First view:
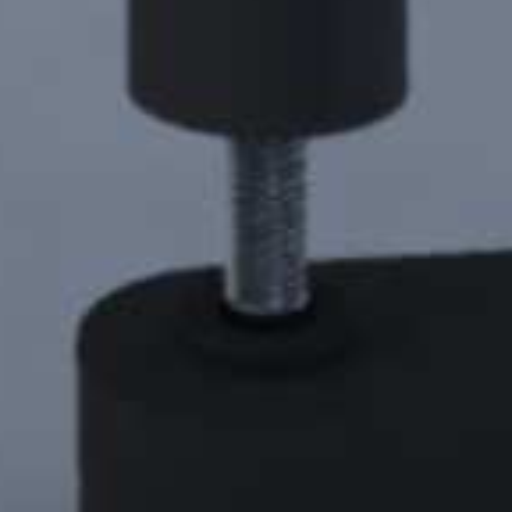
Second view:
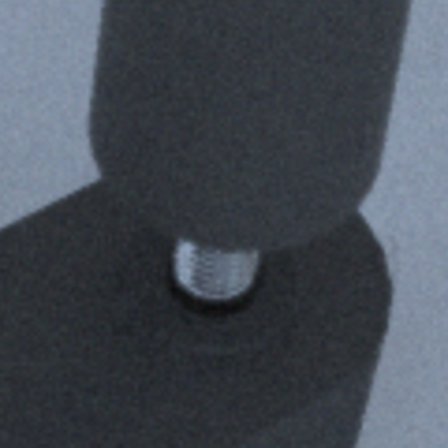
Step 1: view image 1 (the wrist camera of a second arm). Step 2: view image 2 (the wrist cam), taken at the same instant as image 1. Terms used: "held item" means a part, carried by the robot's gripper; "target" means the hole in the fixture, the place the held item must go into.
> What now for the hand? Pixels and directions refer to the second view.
It's lined up and straight, so push it straight in.
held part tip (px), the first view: (266, 297)
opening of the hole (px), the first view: (266, 308)
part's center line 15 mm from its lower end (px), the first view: (266, 103)
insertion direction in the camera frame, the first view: [0.02, 0.97, 0.25]
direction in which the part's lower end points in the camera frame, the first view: [0.02, 0.97, 0.25]
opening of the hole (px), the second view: (212, 274)
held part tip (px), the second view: (213, 267)
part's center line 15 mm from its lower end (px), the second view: (233, 144)
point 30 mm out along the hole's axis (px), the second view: (253, 11)
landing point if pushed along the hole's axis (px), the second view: (212, 274)
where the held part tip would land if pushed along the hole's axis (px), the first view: (266, 308)
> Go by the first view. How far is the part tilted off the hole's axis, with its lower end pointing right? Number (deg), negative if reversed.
0
